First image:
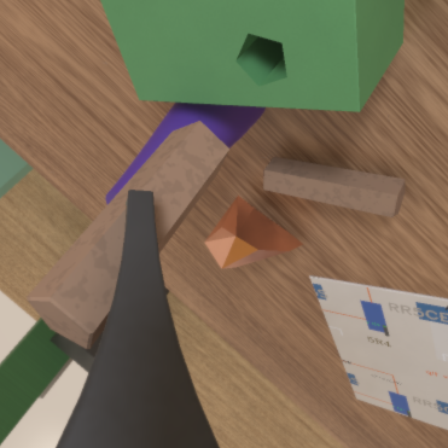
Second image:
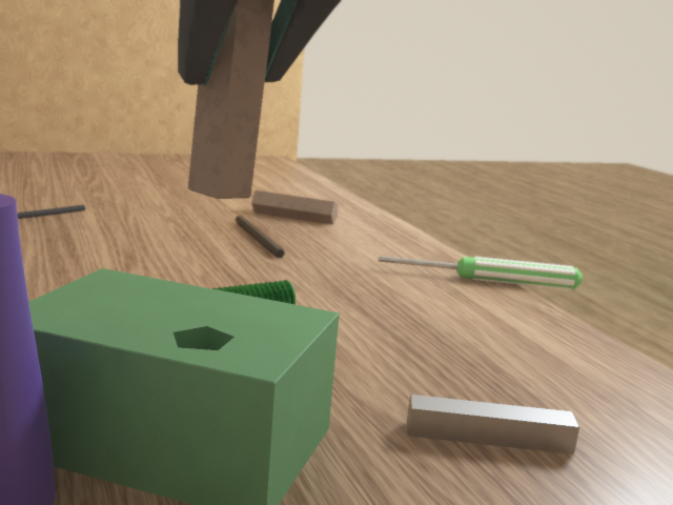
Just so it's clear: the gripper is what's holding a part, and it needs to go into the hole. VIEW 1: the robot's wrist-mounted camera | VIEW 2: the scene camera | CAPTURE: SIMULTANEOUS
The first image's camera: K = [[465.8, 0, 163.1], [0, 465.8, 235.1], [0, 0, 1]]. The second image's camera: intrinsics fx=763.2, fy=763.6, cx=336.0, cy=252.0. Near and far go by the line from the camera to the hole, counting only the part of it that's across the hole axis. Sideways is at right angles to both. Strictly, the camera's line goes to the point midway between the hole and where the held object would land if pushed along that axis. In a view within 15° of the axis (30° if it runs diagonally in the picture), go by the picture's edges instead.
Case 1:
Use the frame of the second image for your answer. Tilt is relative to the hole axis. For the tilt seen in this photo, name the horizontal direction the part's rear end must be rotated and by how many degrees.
Left, 4°
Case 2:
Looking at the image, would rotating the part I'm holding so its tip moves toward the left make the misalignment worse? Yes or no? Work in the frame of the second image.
Yes
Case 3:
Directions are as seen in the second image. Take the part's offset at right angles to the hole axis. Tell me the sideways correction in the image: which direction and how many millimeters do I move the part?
Left, 3.5 mm
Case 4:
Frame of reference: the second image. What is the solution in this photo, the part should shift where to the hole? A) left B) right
A
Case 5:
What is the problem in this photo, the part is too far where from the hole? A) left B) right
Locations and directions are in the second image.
B
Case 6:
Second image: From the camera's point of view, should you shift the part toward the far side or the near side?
The far side
